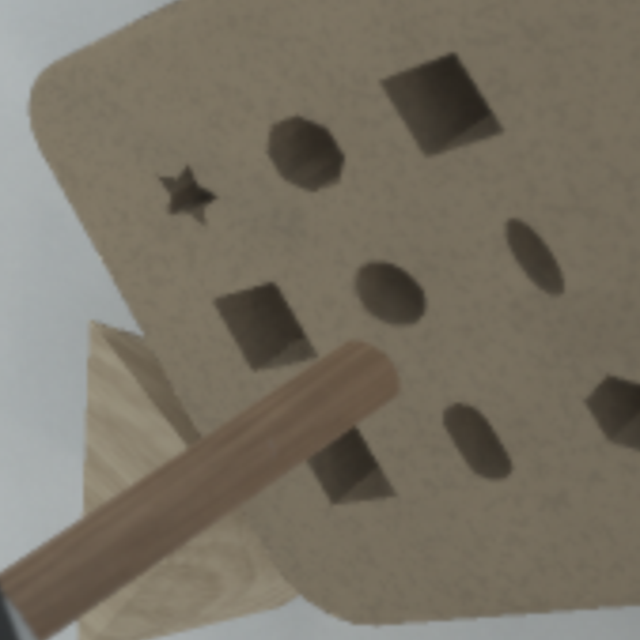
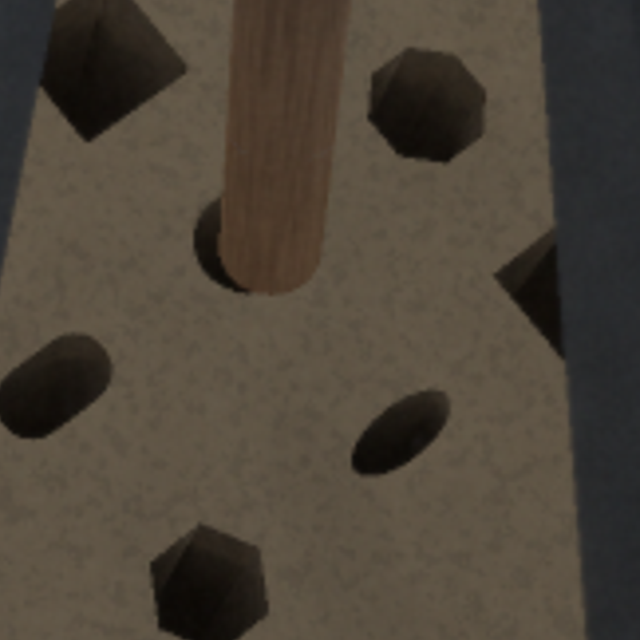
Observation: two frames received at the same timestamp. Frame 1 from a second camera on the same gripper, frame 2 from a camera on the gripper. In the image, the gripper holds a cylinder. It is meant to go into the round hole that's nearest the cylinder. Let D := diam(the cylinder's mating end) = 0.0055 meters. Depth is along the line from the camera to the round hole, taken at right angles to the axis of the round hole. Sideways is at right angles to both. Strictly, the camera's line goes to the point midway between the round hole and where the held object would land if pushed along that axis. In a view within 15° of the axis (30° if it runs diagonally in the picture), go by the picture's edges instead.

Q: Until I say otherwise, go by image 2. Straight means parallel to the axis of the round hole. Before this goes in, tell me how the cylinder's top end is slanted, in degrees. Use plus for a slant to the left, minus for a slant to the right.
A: +9°
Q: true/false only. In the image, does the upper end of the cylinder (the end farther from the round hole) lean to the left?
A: true
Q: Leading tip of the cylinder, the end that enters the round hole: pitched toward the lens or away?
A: Toward the lens
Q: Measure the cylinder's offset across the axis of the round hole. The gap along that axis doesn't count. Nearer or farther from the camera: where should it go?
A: farther
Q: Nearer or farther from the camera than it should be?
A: nearer
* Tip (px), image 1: [373, 367]
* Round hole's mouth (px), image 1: [389, 295]
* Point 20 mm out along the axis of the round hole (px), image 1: [268, 387]
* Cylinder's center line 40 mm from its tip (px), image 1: [31, 600]
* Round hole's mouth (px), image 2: [246, 240]
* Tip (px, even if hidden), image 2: [270, 252]
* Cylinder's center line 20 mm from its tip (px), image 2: [285, 76]
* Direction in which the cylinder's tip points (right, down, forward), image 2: [-0.05, 0.57, 0.82]
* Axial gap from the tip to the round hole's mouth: 10.9 mm
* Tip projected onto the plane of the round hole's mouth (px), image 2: [241, 310]
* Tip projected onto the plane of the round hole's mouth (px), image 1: [436, 317]
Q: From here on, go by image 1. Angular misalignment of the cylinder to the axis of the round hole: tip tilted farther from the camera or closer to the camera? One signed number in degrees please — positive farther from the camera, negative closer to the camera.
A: -9
